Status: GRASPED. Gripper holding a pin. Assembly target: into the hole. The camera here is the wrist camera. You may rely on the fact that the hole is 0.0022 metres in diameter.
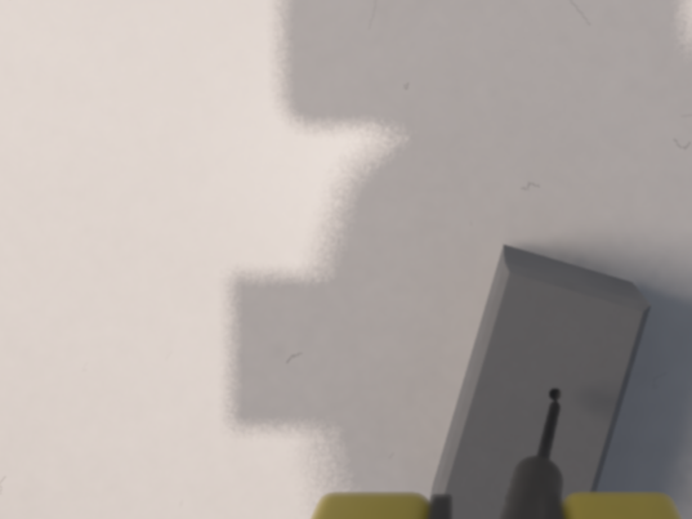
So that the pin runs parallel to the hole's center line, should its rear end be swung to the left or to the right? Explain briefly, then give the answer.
Tip at (556, 400)
30 mm back along its center line: (537, 483)
If it were straight, that would be at (572, 477)
The difference has a component of 35.9 px to the left
At about 7.45 px/mm, that's 35.9 / 7.45 = 4.8 mm
Its rear end leans asin(4.8 / 30) = 9° that way, so its tip points to the right
Answer: Right
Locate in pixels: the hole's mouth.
(555, 394)
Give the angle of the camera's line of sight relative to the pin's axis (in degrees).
21
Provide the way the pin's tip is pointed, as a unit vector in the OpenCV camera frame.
[0.16, -0.03, 0.99]
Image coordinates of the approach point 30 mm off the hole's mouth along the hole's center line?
(570, 467)
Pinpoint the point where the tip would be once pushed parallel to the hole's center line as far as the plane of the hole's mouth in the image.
(555, 394)
